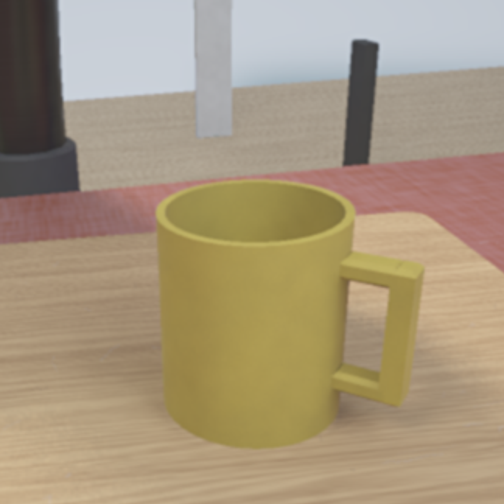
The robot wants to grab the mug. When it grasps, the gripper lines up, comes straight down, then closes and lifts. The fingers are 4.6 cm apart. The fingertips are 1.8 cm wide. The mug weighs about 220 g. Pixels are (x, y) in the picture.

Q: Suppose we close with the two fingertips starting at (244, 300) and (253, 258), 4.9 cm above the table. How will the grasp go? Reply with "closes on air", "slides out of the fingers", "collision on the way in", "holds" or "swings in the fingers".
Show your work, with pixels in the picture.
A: Way in: clear.
The fingers overlap it by 4.0 cm from their tips.
Width at the pads: 0.5 cm
Once gripped, the pads press on it about 10° from head-on.
Weight: about 220 g
Center of mass: (264, 324), 4.0 cm horizontally from the middle of where it's gripped
The pads can hold that.
Answer: holds
